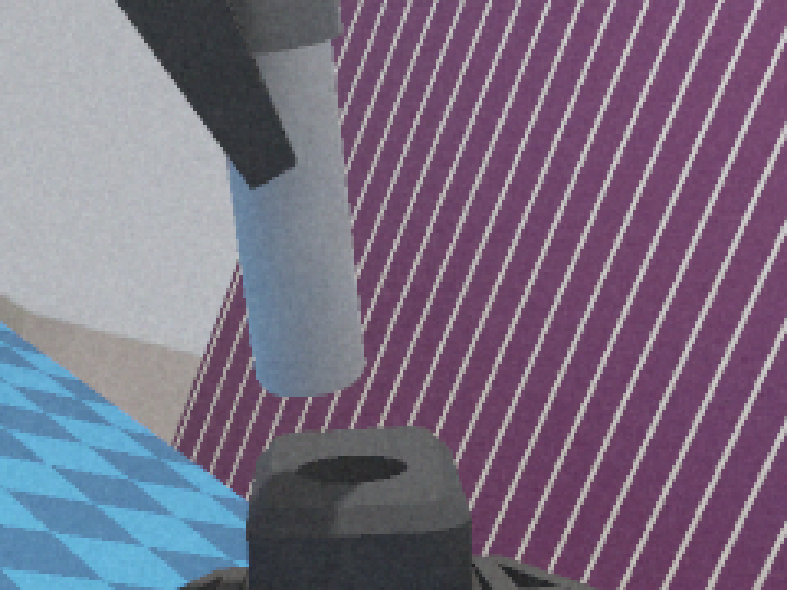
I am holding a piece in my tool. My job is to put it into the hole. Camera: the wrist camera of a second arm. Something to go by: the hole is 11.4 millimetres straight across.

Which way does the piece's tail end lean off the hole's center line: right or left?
Left
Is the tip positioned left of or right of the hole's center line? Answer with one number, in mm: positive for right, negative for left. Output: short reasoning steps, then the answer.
Tip at [311, 378], hole at [351, 468]
Gap along the axis ≈ 9.9 mm
Pushed straight in, it lands at [316, 474]
Its miss has a component of 35.1 px left
Scale that way ≈ 9.84 px/mm
Offset = 35.1 / 9.84 = 3.6 mm
Answer: -3.6
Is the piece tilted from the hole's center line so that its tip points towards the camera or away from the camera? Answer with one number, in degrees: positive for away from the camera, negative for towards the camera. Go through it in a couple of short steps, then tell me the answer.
If it were straight, the piece would be seen about 79° from end-on
It's seen about 69° from end-on
Its tail end leans 79 - 69 = 10° towards the camera, so its tip points away from the camera
Answer: 10
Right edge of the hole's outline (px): [407, 466]
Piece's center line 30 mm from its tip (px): [273, 68]
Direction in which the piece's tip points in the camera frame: [0.12, 0.88, 0.46]
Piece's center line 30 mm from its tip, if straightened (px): [294, 61]
